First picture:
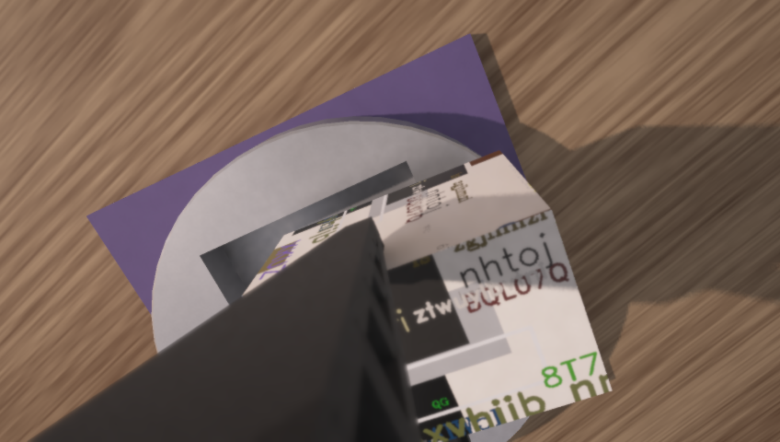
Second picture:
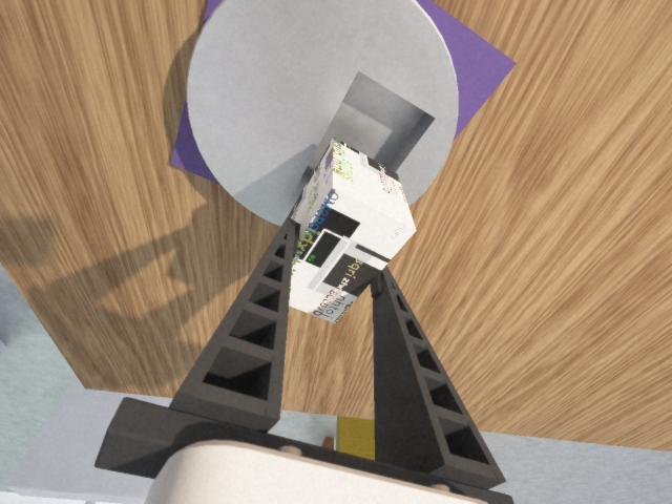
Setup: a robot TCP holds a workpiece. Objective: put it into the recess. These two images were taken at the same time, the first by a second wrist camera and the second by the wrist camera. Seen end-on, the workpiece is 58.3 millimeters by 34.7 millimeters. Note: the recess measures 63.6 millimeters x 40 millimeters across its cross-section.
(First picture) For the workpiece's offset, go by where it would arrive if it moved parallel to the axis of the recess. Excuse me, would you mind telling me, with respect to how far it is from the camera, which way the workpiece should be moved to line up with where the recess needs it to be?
Farther from the camera
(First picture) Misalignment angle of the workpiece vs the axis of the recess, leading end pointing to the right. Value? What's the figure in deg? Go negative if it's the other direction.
+4
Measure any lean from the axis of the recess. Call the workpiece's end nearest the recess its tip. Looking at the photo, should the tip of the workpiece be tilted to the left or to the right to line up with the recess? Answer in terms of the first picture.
To the left.
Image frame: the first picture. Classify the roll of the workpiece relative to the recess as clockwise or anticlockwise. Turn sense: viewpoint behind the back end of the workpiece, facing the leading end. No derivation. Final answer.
clockwise
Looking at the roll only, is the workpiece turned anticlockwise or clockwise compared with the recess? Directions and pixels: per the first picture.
clockwise
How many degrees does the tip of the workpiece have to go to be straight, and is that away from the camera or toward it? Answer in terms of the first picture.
3°, away from the camera
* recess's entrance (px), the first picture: [333, 270]
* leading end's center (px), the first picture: [413, 254]
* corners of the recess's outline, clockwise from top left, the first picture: [199, 255], [406, 160], [462, 285], [267, 368]
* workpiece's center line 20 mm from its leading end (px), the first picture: [414, 288]
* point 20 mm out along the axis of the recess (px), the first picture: [327, 300]
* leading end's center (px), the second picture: [334, 204]
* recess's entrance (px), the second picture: [360, 155]
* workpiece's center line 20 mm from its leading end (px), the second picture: [334, 226]
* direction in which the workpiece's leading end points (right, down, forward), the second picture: [0.00, -0.61, 0.79]
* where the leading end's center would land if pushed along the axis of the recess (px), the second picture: [335, 191]
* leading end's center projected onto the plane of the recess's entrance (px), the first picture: [410, 239]
